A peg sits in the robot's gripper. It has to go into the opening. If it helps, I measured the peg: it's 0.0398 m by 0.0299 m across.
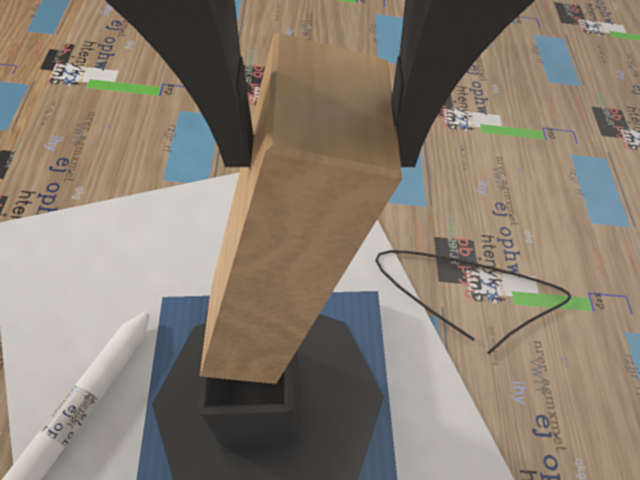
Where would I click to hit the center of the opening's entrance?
(247, 355)
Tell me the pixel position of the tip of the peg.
(242, 334)
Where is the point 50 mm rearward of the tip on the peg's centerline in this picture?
(266, 273)
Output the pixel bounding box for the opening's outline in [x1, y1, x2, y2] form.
[206, 310, 284, 405]
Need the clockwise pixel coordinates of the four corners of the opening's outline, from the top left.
(214, 312), (284, 310), (284, 403), (206, 405)
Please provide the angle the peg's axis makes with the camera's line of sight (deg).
26°
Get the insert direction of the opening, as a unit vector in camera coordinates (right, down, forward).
[0.00, 0.55, 0.83]
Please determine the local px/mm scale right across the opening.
2.3
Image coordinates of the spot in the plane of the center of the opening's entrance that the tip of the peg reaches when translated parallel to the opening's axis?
(246, 348)
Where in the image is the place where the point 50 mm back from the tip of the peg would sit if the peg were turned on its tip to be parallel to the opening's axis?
(224, 273)
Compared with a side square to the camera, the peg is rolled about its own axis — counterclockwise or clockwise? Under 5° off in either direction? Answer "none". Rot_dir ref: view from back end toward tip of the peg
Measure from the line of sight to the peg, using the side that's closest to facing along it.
Counterclockwise
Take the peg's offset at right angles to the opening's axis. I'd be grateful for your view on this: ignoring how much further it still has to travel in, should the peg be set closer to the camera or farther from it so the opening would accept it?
closer
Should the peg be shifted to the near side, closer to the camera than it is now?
Yes
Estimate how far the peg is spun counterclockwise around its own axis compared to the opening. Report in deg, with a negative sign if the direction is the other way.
-2
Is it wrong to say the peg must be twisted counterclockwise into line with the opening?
No
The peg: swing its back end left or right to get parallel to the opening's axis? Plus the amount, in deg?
Left, 16°
